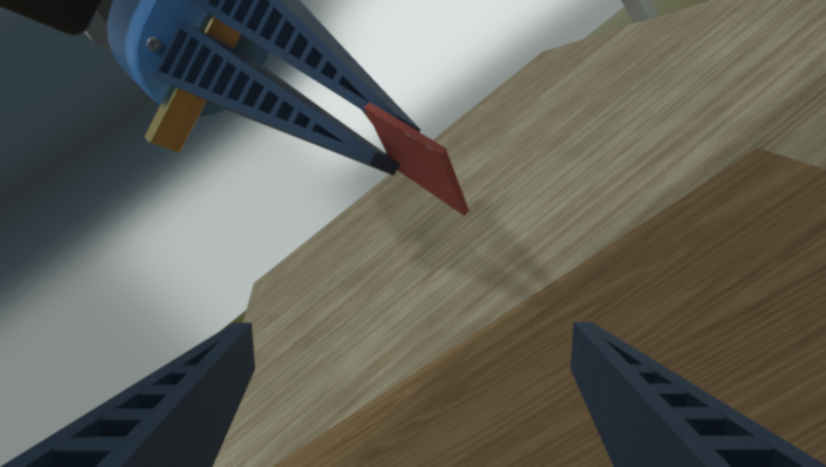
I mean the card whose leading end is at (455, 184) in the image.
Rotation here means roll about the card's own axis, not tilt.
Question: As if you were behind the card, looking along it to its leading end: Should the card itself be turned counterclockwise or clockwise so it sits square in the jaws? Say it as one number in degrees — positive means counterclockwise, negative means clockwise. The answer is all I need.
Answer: -27
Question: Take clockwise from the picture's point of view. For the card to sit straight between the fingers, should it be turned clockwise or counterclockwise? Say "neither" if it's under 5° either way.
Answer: counterclockwise
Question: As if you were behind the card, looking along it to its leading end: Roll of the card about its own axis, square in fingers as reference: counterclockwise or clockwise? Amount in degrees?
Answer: counterclockwise, 27°
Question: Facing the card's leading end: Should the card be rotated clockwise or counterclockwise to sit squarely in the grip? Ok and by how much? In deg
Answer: counterclockwise, 27°
